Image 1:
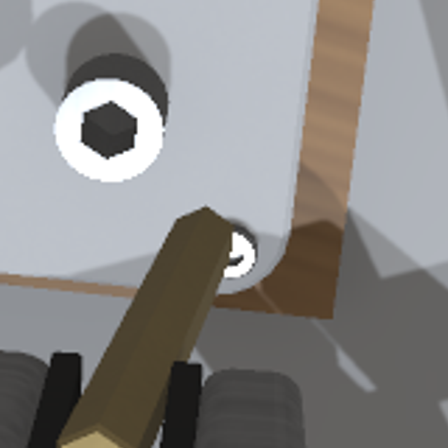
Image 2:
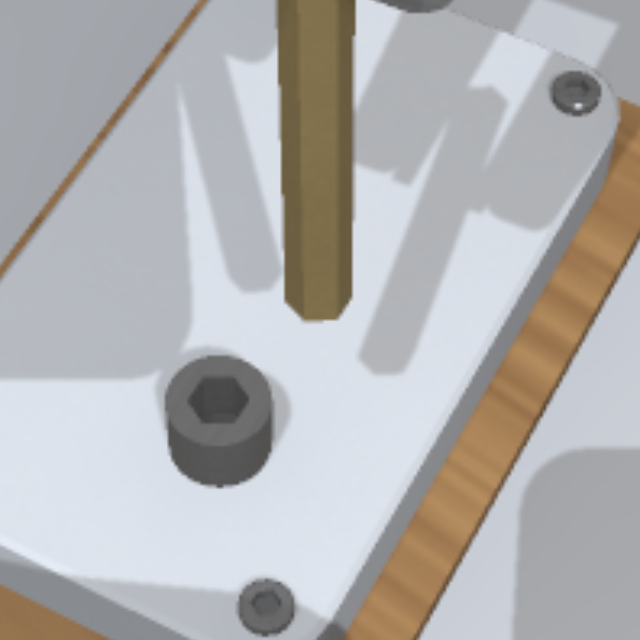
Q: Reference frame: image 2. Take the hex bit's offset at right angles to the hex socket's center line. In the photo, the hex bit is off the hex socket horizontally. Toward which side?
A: The right side
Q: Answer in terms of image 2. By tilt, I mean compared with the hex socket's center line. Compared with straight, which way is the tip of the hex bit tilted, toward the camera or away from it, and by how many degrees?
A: Toward the camera, 8°
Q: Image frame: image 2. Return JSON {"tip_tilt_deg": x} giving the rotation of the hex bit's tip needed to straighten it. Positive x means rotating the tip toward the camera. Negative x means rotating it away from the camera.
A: {"tip_tilt_deg": -8}
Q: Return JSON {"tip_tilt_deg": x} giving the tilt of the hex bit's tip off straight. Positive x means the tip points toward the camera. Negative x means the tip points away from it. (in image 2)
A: {"tip_tilt_deg": 8}
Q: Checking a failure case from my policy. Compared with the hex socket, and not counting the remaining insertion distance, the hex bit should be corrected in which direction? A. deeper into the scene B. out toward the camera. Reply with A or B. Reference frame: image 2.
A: A
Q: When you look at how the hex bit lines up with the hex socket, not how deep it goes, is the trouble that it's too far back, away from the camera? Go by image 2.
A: No
